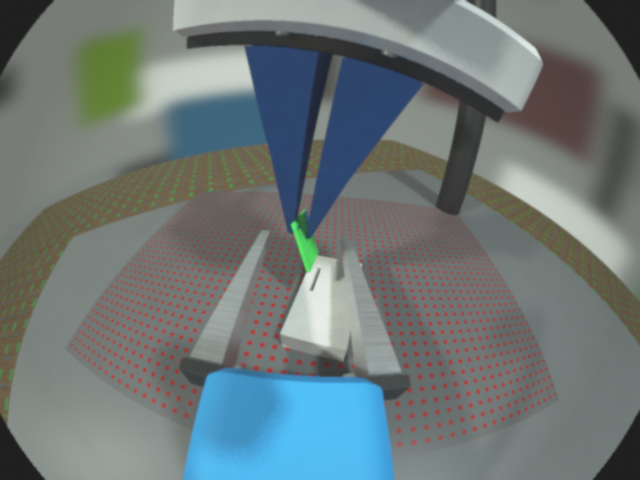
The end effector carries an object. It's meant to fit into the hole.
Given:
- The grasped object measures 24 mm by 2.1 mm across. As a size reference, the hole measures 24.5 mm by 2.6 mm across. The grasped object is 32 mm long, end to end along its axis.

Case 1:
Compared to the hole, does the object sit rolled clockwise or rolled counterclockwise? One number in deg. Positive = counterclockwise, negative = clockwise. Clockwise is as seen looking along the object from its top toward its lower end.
2.9
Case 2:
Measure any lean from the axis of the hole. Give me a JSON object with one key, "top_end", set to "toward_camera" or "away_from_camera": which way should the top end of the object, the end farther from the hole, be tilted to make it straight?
{"top_end": "toward_camera"}
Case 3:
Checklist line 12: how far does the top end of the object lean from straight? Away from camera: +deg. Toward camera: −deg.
11.1°
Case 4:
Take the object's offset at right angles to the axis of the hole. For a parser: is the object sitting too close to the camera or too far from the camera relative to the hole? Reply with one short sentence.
It is too close to the camera.
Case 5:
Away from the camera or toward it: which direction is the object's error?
Toward the camera.
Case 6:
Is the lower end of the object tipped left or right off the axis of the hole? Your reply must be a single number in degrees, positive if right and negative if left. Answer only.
16.7
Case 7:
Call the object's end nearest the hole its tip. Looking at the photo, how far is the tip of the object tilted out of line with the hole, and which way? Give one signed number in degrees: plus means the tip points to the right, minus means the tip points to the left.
16.7°
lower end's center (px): (313, 262)
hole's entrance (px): (315, 278)
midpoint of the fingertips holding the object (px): (300, 233)
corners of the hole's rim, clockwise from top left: (318, 266), (321, 267), (312, 291), (309, 290)
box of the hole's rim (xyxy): [309, 266, 321, 291]
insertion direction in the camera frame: [-0.04, 0.80, 0.60]
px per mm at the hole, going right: 1.4
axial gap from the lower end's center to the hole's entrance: 16 mm
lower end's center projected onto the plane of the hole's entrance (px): (312, 279)
